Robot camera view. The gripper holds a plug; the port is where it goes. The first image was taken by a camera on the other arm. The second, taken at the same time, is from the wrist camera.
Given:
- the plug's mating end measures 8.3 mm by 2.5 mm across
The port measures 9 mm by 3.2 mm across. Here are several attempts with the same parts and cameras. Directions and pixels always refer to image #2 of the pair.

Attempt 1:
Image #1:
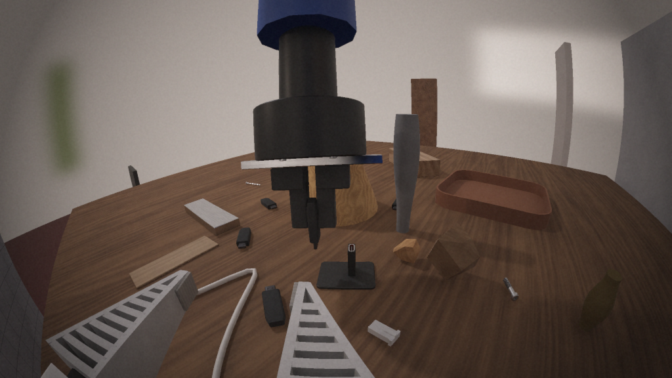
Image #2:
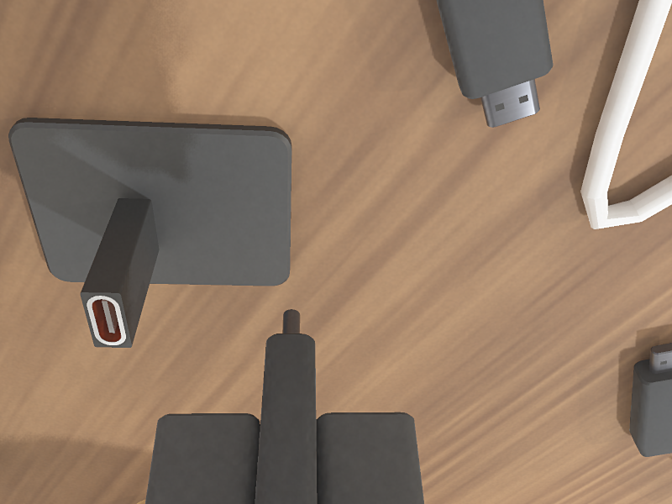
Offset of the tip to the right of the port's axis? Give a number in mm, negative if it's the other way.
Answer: 26.5

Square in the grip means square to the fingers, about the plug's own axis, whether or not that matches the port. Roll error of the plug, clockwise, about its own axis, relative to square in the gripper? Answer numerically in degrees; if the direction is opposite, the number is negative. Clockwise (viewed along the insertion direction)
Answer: 0.1

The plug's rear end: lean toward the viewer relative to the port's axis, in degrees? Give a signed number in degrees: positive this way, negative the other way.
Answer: 0.0

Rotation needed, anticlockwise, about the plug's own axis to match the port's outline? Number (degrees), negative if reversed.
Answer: 0.0
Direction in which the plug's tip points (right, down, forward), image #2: [-0.04, -0.64, 0.77]

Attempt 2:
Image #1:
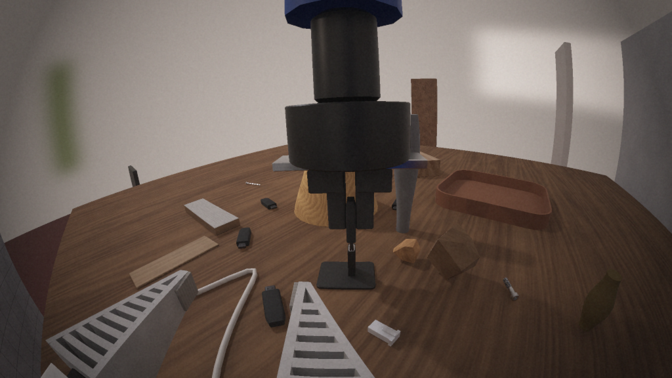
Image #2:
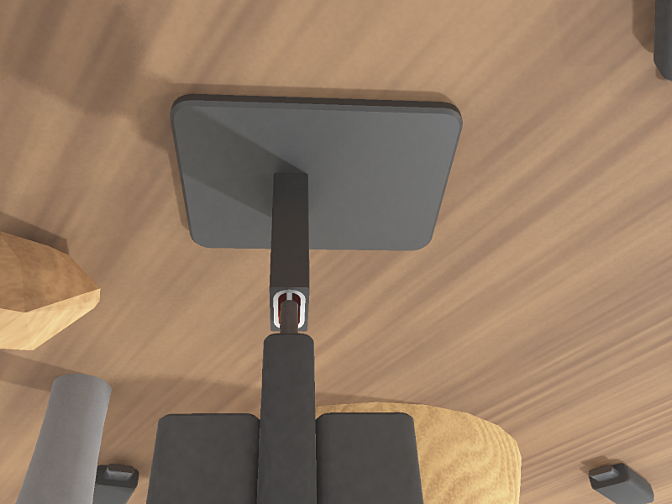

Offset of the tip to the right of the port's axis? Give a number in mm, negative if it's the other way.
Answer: 0.0

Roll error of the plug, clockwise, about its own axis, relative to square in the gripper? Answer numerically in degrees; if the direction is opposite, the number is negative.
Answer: 0.0

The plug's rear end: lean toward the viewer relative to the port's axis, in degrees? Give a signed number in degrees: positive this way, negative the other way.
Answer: 0.0

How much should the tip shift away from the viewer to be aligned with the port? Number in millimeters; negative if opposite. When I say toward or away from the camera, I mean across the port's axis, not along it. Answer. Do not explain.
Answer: 0.0

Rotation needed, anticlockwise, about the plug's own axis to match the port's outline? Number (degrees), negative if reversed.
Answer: 0.0
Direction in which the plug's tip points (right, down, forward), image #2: [-0.04, -0.77, 0.63]

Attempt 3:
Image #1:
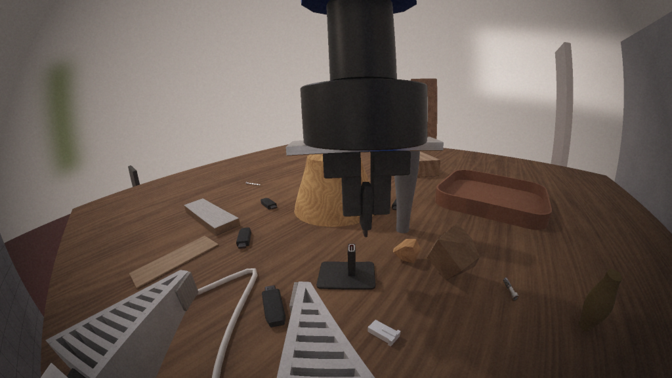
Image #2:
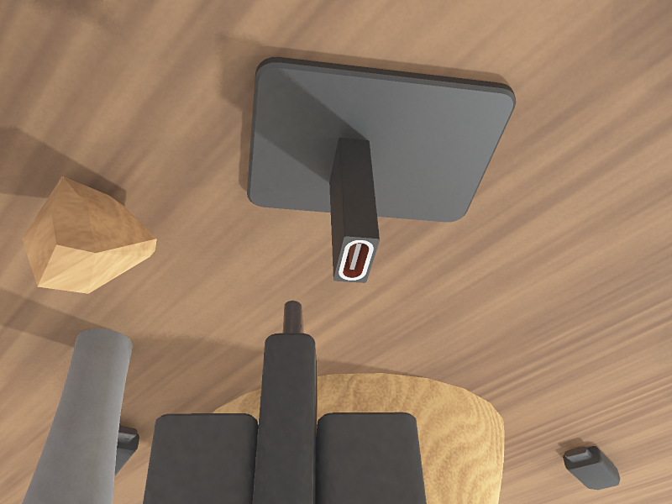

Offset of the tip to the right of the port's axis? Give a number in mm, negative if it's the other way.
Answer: -9.7

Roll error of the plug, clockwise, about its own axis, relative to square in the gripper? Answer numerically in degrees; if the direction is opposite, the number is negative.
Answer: -4.3

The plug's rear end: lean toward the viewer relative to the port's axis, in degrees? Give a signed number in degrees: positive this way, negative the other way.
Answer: 0.7

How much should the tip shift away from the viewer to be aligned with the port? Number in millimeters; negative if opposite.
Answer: 2.3

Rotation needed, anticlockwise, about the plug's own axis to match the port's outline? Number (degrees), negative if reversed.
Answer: -9.6
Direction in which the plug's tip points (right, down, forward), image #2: [-0.01, -0.77, 0.64]

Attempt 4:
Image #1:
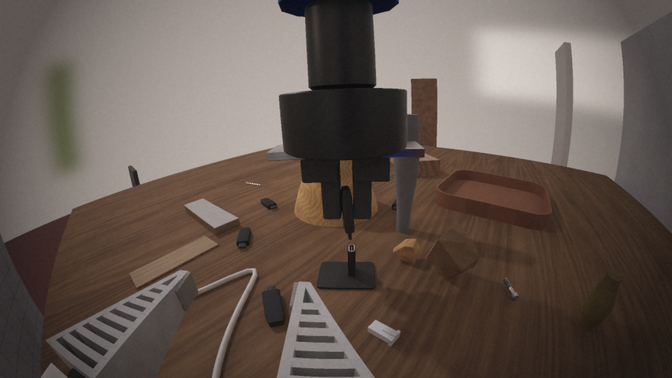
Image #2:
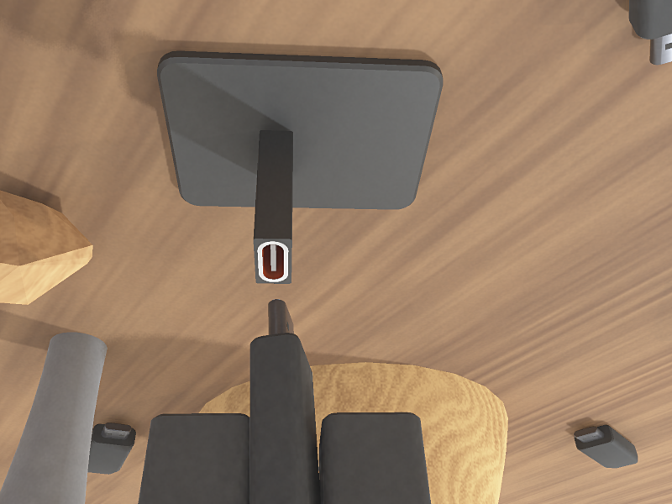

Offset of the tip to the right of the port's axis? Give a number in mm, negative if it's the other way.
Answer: 1.4

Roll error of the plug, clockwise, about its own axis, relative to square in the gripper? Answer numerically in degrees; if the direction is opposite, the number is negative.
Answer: -11.6

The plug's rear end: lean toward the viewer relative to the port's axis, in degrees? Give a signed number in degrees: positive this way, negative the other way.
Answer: 0.3

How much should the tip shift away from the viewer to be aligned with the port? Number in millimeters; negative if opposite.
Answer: -0.6

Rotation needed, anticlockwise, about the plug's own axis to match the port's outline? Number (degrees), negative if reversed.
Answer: -11.6
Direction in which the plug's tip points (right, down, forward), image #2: [-0.08, -0.79, 0.60]
